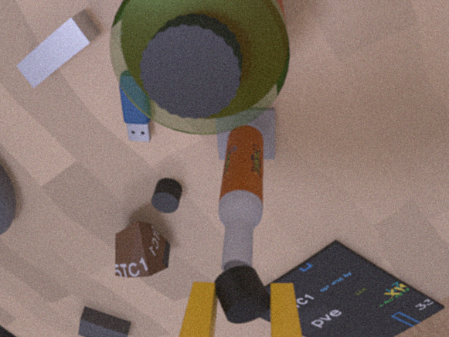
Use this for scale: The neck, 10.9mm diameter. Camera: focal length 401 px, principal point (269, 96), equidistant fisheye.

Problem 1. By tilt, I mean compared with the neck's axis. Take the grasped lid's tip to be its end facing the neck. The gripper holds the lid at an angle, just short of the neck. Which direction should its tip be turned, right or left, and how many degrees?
Right, 23 degrees
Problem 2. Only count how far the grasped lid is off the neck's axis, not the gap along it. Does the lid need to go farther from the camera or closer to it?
Closer to the camera, by 1.4 mm.
